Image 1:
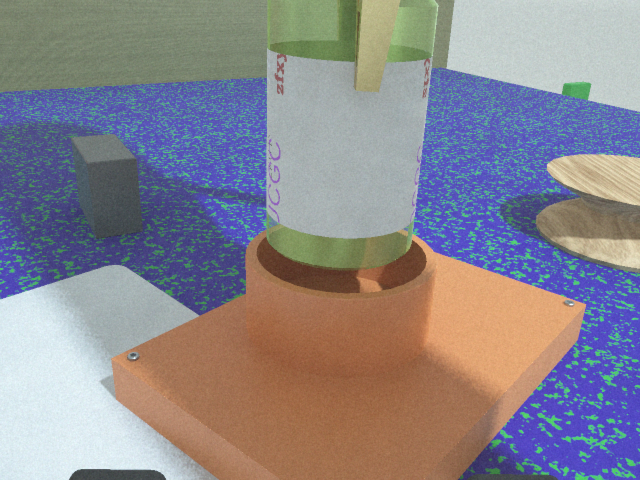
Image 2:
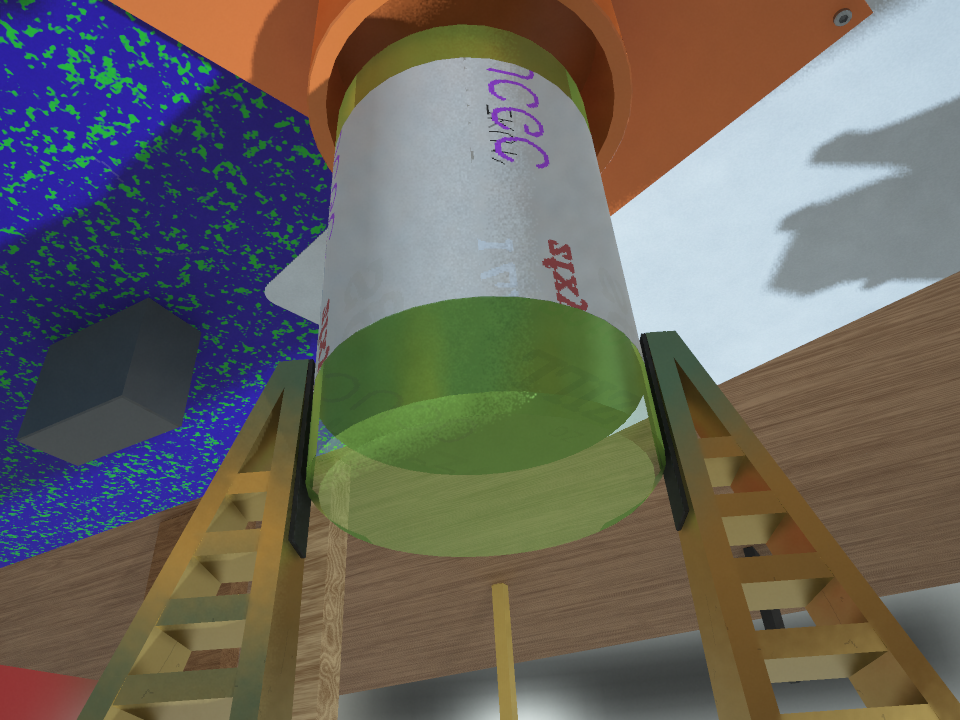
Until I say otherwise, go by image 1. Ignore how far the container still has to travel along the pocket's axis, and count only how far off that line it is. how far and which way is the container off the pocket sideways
1 mm left
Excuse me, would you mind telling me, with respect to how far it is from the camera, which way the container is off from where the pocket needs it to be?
Too far from the camera
